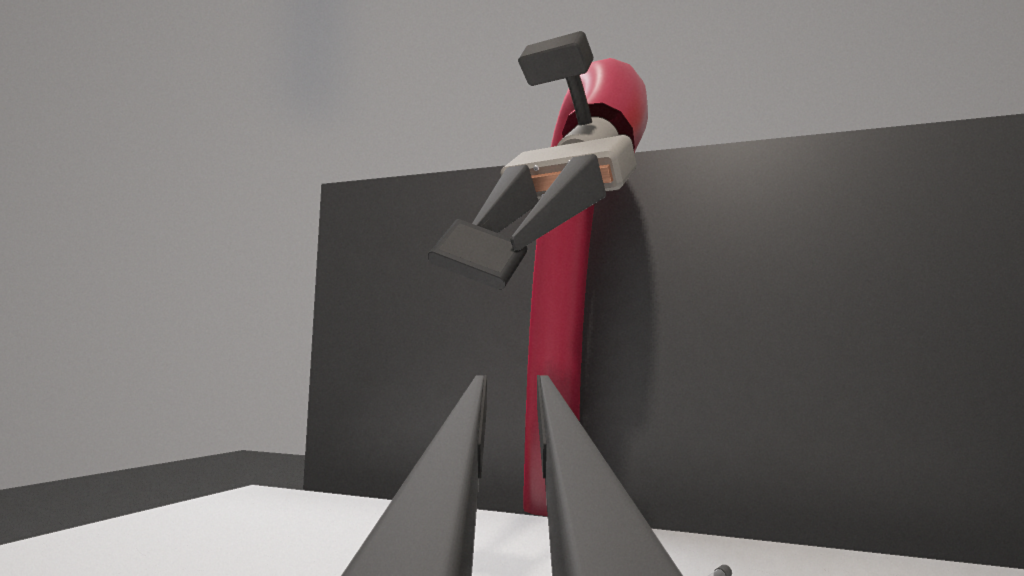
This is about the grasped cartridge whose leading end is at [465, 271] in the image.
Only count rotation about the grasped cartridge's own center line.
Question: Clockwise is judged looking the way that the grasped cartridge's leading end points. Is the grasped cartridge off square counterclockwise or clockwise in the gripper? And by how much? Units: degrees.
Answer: 30° counterclockwise

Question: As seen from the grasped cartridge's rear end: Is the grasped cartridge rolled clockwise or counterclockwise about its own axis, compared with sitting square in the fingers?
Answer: Counterclockwise
